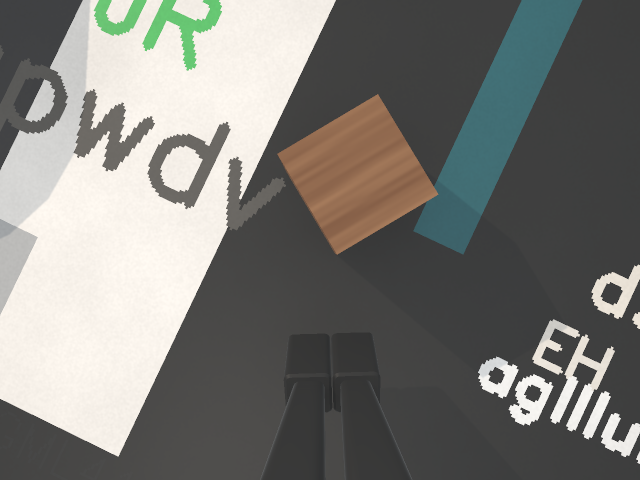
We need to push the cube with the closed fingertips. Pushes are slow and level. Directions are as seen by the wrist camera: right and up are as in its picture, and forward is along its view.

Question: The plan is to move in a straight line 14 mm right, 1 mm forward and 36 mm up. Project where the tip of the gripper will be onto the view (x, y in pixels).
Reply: (392, 186)

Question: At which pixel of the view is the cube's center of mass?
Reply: (354, 182)

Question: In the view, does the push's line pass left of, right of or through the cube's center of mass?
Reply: Right of it

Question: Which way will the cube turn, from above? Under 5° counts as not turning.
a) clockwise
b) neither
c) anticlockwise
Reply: c

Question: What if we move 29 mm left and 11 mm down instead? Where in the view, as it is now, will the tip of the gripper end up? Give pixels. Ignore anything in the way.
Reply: (200, 401)

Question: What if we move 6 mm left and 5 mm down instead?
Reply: (303, 374)
